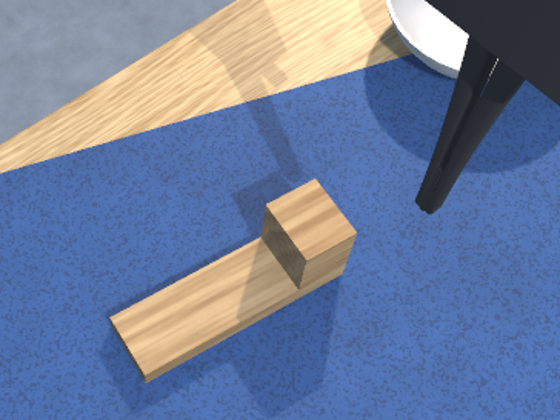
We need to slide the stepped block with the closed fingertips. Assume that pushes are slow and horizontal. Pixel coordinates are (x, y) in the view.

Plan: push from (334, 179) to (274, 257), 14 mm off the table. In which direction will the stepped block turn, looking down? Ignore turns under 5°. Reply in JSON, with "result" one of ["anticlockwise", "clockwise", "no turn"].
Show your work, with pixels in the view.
In the view, it goes mostly down.
The center of mass is at (260, 271).
The push's line passes through the center of mass.
Pushing down, through the center of mass, slides it with almost no turn.
Answer: {"result": "no turn"}
